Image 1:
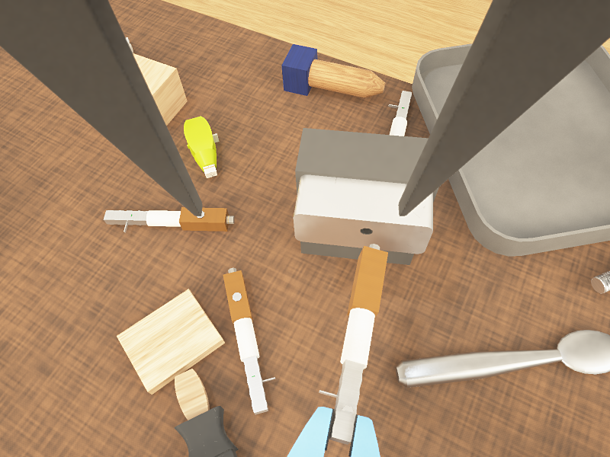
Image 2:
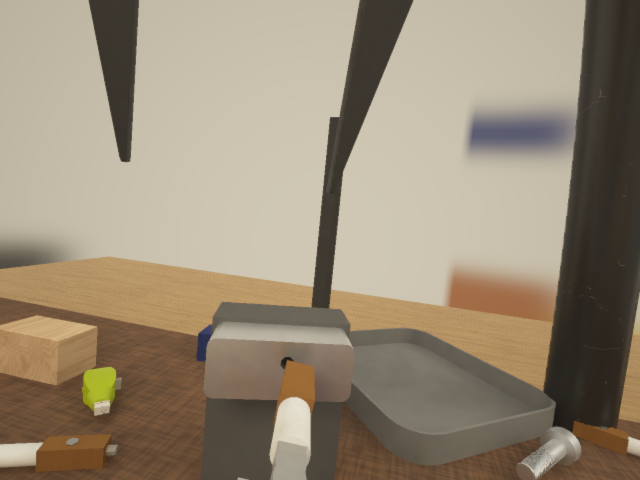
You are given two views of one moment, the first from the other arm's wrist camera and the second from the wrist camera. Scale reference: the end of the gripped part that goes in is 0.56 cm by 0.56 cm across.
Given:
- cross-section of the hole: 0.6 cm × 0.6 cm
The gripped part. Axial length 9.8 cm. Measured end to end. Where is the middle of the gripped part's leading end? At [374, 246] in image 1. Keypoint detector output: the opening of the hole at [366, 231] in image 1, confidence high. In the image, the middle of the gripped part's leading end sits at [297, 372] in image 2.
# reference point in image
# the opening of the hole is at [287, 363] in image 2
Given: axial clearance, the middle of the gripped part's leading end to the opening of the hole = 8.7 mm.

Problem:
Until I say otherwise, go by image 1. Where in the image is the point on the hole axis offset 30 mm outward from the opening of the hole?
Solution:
[362, 282]
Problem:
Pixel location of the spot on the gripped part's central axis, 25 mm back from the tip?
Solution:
[367, 287]
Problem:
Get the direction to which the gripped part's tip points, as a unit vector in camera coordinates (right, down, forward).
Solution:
[0.23, -0.80, 0.55]
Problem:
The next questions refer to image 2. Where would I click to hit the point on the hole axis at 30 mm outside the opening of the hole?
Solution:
[288, 394]
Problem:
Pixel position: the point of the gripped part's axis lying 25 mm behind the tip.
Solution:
[295, 395]
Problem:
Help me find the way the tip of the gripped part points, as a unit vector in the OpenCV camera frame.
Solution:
[-0.04, -0.01, 1.00]
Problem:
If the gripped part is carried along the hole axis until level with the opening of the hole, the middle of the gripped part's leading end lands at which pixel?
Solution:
[296, 364]
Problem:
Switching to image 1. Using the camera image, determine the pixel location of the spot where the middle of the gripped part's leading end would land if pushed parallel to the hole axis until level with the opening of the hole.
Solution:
[375, 232]
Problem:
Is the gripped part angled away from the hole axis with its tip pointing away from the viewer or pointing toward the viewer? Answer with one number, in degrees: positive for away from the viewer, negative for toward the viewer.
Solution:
+5
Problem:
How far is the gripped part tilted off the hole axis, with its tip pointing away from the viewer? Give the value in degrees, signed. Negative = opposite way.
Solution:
+5
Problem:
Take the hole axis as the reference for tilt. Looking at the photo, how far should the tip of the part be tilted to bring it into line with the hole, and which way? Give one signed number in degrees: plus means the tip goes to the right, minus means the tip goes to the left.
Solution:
-5°
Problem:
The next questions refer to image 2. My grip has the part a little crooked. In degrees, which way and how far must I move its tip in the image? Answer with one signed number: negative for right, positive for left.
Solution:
5°
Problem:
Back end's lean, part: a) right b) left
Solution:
b
